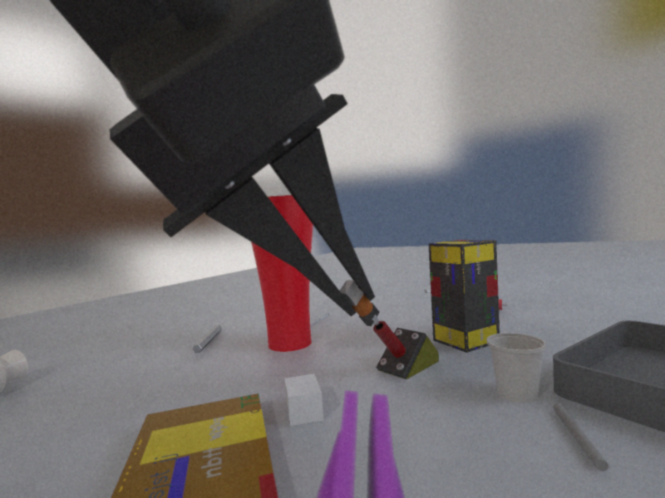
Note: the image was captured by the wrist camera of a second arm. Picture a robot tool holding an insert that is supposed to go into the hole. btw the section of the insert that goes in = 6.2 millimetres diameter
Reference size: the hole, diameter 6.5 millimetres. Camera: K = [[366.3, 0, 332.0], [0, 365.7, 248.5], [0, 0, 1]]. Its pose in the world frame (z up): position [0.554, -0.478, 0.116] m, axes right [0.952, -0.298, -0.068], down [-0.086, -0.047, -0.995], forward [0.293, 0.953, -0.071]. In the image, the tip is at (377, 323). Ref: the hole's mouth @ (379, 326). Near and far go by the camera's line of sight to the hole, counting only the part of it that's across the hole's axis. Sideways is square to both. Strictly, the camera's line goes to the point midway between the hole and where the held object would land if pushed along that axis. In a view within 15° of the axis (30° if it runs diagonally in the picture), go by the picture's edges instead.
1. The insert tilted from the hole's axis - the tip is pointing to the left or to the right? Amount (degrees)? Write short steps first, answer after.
Tip at (377, 323)
30 mm back along its center line: (353, 295)
If it were straight, that would be at (356, 296)
The difference has a component of 1.4 px to the left
At about 1.48 px/mm, that's 1.4 / 1.48 = 0.9 mm
Its back end leans asin(0.9 / 30) = 2° that way, so its tip points to the right
Final answer: right, 2 deg
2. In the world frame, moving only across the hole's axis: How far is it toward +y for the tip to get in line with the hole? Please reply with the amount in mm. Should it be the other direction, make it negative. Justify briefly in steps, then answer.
Move to the right ≈ 0.0 mm, along [0.81, -0.18, 0.56]
Move further from the camera ≈ 1.4 mm, along [-0.02, 0.94, 0.33]
y: 0.0 × -0.18 + 1.4 × 0.94 = 1.3 mm
Final answer: 1.3
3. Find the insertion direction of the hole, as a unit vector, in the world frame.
[0.58, 0.27, -0.76]
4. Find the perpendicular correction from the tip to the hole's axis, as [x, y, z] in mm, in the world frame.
[0.0, 1.4, 0.5]
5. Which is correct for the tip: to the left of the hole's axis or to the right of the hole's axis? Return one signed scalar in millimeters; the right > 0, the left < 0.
0.0
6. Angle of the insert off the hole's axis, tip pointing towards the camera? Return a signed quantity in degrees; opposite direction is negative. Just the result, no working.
5
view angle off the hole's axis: 47 deg
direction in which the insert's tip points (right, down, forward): [0.57, 0.71, 0.42]
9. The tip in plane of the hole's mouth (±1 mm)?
no
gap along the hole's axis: 5.0 mm
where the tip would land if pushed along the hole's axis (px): (380, 327)
